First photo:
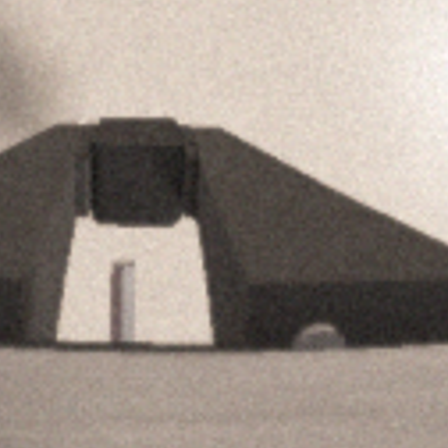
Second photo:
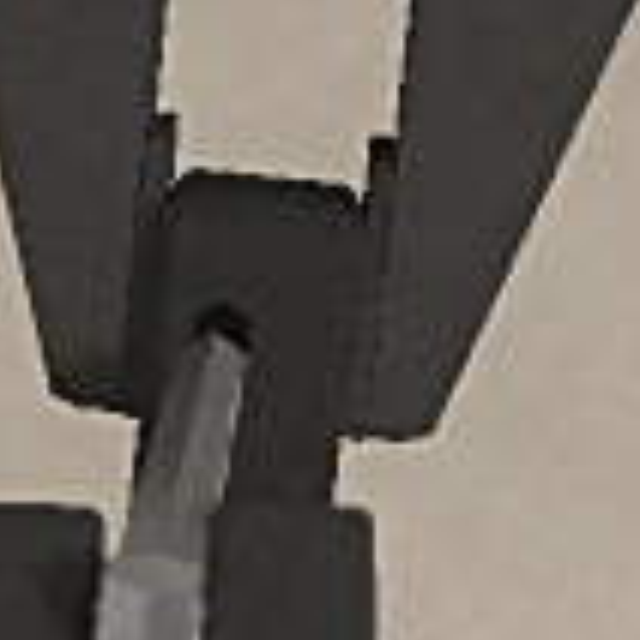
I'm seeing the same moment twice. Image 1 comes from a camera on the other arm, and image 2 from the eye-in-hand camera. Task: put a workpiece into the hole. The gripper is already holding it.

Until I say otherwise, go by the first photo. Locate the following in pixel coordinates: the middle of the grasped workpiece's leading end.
[123, 261]

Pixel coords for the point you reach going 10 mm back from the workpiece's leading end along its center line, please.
[123, 307]

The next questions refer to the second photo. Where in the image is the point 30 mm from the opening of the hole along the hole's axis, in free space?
[193, 441]

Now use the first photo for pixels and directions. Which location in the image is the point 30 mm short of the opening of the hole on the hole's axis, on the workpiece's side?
[122, 349]

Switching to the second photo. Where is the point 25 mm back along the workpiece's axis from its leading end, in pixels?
[187, 464]

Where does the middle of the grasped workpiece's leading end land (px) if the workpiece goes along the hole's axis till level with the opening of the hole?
[219, 335]

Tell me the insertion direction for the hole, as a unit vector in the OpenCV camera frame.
[0.00, -0.02, 1.00]

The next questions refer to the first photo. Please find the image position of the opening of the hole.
[124, 213]

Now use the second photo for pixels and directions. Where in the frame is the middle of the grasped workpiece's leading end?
[211, 367]

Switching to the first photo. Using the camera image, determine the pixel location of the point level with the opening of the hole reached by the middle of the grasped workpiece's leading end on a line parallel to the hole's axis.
[124, 213]

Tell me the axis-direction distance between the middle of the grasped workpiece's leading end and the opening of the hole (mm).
10.2

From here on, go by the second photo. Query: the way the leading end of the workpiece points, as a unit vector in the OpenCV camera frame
[0.00, -0.01, 1.00]

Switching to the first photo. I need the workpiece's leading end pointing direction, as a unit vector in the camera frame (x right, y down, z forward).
[0.02, -0.99, -0.11]

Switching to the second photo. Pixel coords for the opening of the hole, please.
[219, 335]

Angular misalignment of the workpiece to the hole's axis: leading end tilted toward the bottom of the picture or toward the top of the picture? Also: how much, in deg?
0°

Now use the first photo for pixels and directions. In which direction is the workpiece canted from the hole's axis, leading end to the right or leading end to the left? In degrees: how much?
0°
